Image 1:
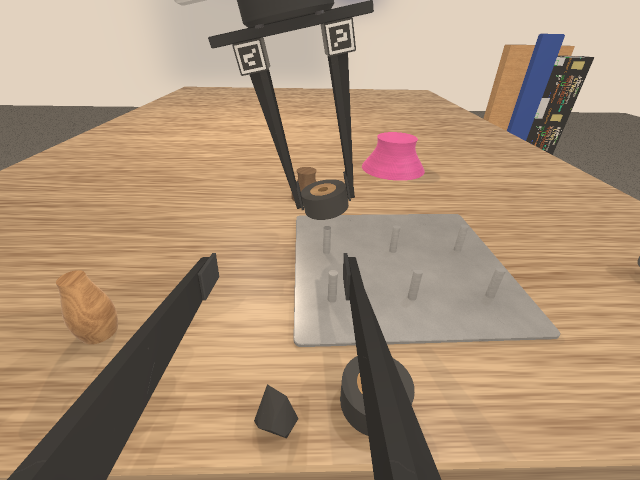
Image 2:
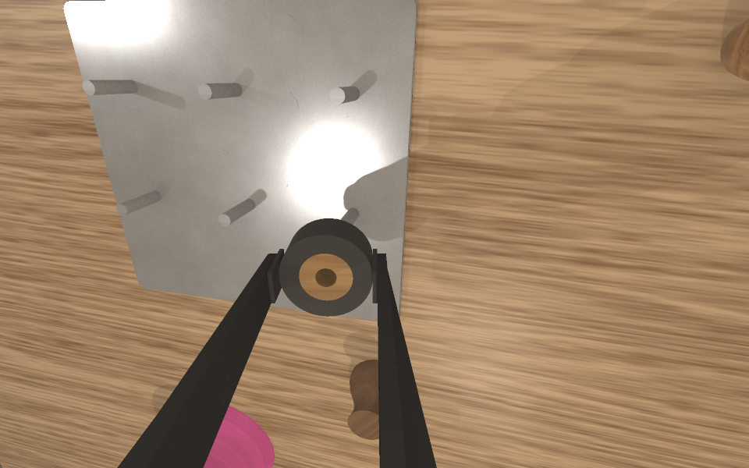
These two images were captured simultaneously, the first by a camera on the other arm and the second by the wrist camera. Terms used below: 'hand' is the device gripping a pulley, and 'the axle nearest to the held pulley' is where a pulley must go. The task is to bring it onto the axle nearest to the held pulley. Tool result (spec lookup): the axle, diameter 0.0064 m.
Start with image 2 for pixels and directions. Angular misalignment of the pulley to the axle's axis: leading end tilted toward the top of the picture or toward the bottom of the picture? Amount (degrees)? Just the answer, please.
1° up
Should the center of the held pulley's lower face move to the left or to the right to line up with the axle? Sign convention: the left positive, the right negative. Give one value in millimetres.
+0.2
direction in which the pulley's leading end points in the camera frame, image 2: [0.00, -0.40, 0.92]
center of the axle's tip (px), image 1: x=327, y=227
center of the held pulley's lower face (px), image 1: x=326, y=208
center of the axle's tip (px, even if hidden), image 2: x=339, y=231
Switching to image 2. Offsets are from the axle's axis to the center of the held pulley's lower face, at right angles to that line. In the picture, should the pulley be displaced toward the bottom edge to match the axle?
No
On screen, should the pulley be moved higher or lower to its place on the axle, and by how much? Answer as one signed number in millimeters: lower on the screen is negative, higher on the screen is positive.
+5.7 mm
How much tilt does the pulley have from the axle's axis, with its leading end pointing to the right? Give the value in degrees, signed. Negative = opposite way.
-11
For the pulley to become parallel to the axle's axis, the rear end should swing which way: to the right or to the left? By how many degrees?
11° left
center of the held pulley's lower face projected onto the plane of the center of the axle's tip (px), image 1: x=326, y=224
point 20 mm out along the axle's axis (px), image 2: x=326, y=249
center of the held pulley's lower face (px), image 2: x=331, y=256
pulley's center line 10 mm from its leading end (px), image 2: x=328, y=268
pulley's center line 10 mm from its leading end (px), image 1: x=324, y=198
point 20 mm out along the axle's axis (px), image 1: x=328, y=206
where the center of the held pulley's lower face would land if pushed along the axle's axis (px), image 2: x=340, y=242
